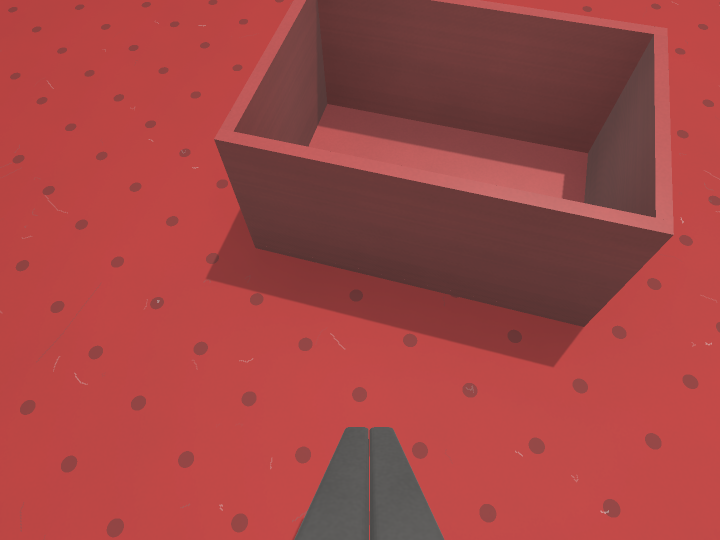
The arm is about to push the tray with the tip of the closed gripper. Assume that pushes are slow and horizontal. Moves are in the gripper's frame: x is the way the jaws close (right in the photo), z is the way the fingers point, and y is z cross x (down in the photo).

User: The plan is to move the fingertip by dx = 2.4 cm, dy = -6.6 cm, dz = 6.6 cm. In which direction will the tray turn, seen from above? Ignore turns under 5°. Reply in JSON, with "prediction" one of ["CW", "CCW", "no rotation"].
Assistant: {"prediction": "no rotation"}
